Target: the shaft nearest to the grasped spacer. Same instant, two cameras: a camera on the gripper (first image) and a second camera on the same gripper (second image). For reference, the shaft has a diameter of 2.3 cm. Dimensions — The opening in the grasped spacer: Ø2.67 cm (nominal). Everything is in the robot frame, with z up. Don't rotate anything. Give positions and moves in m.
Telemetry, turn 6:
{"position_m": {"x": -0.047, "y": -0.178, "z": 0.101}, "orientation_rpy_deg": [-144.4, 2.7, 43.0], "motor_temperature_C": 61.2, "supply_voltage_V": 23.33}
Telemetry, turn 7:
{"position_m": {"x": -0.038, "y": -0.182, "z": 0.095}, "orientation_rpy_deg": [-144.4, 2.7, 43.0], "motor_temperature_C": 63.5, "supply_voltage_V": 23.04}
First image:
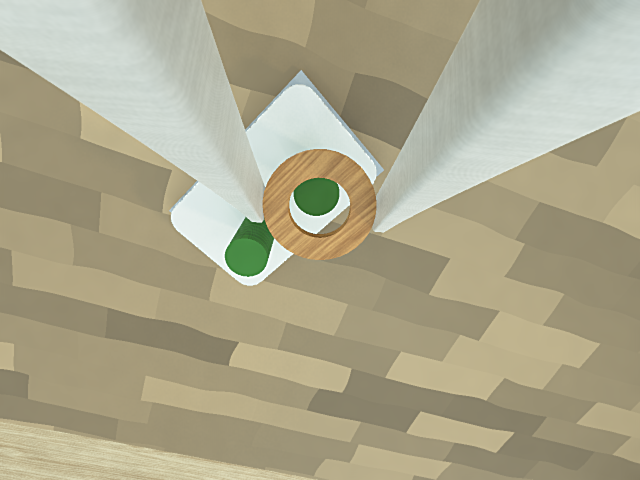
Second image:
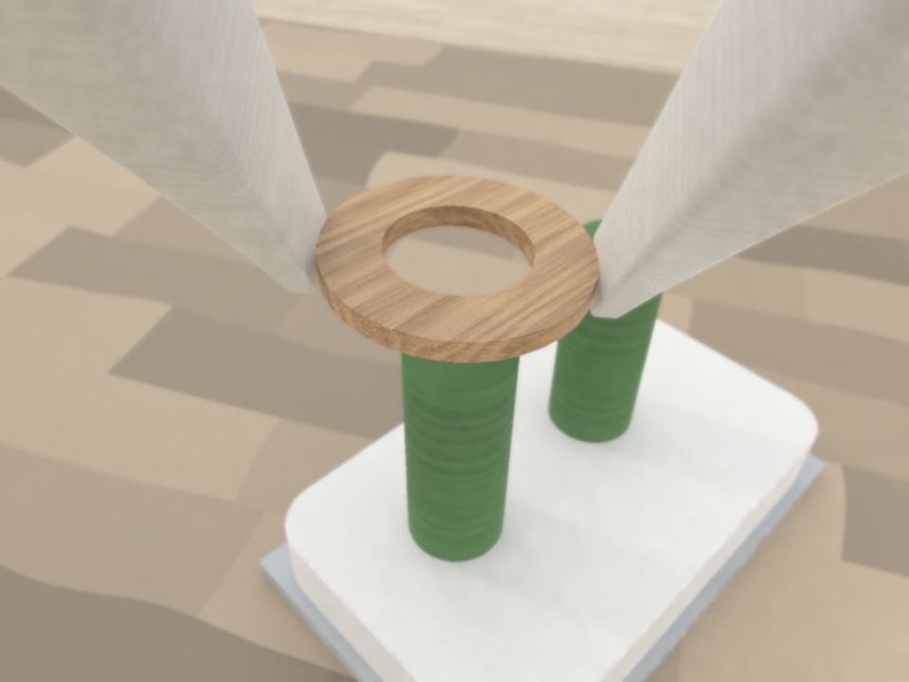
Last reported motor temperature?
63.5 C
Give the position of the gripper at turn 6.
{"x": -0.047, "y": -0.178, "z": 0.101}
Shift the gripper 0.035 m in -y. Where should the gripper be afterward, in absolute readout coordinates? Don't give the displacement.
{"x": -0.038, "y": -0.217, "z": 0.095}
